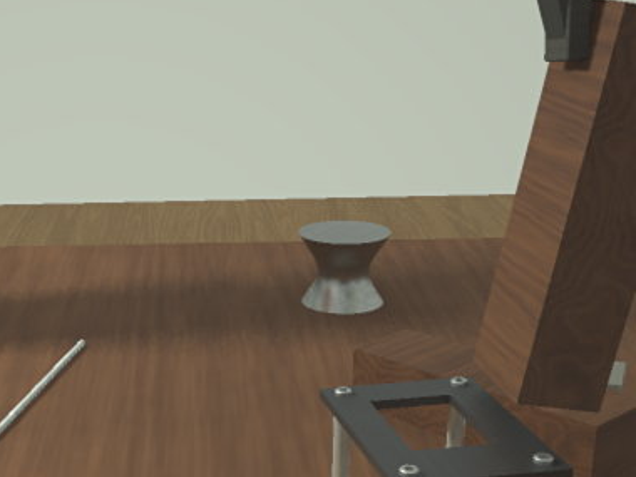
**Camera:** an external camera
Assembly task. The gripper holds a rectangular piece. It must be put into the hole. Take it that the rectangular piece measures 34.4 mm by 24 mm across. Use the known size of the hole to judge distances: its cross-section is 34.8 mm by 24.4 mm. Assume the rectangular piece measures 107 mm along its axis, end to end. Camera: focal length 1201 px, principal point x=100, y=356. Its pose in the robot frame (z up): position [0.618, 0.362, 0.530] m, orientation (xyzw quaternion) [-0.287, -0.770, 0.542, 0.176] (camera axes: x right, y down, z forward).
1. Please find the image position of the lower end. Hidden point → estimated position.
x=533, y=385

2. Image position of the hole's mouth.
x=431, y=421

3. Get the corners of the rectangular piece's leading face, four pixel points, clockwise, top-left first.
x=472, y=360, x=548, y=368, x=599, y=412, x=516, y=404

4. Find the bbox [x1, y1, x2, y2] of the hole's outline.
[369, 394, 500, 450]

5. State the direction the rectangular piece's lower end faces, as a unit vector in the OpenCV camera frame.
[-0.13, 0.93, 0.33]

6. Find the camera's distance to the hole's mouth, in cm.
35.0 cm

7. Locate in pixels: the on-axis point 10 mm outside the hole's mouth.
x=433, y=388

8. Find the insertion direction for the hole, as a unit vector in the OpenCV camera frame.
[0.04, 0.94, 0.35]

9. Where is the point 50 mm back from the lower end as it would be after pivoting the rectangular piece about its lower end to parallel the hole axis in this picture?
x=549, y=216

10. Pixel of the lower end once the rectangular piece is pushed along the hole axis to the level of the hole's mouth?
x=532, y=398

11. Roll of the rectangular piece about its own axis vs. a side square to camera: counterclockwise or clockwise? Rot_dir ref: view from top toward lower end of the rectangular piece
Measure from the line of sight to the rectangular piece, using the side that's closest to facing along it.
counterclockwise

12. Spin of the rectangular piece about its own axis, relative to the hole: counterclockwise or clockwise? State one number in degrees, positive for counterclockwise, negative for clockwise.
-3

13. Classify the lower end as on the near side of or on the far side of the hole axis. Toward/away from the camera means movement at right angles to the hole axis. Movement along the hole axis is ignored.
far side

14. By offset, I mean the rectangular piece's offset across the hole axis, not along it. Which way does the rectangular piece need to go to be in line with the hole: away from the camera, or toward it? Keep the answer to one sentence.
It needs to go toward the camera.

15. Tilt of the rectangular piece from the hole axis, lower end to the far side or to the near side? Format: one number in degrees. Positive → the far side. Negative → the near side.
-4

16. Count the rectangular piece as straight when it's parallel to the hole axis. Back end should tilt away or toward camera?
toward

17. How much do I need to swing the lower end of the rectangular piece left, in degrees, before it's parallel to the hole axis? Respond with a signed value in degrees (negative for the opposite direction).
-9

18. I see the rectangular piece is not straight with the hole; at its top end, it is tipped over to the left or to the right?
It is tipped to the right.

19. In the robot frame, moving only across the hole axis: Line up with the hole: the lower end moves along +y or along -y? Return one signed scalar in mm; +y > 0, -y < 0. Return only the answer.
-9.9

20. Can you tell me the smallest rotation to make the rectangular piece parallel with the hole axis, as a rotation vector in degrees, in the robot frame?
[6, 8, 0]

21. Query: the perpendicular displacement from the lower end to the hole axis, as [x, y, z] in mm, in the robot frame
[34.0, -9.9, 0.0]
